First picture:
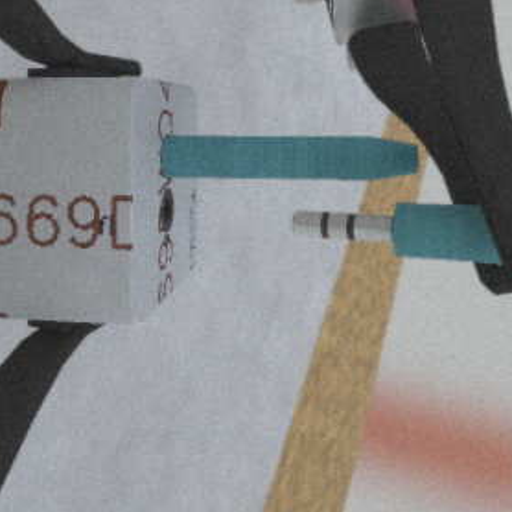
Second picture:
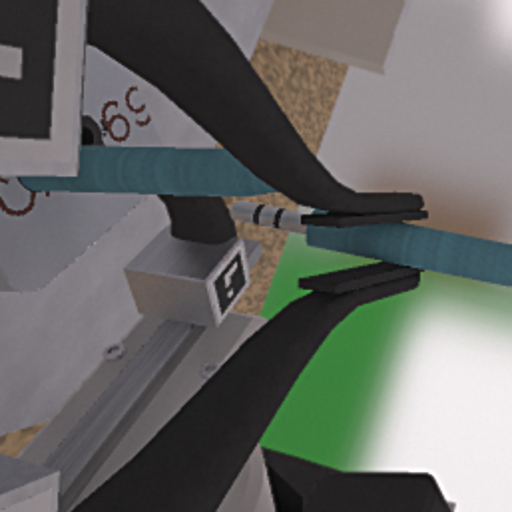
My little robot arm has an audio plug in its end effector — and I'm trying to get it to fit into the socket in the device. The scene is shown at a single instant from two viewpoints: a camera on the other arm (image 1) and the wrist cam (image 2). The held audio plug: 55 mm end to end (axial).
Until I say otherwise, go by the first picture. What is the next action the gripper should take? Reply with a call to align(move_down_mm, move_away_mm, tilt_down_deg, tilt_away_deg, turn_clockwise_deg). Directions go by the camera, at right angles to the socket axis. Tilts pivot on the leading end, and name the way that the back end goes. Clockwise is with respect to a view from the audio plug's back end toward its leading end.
align(-1.5, 13.0, -2, 12, 0)
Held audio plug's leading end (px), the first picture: (294, 223)
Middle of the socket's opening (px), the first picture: (167, 210)
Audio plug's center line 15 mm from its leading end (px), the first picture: (404, 229)
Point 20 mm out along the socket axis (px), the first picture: (286, 212)
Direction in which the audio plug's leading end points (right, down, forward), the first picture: [-0.94, 0.01, 0.33]
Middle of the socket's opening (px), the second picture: (83, 138)
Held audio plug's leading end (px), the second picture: (234, 209)
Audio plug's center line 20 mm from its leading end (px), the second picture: (349, 232)
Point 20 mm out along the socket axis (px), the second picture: (196, 140)
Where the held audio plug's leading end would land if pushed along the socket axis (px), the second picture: (114, 205)
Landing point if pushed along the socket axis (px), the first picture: (140, 219)

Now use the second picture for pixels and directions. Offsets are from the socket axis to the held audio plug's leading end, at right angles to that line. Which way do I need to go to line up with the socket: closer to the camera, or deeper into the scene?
Closer to the camera.

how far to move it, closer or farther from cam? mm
closer, 7 mm
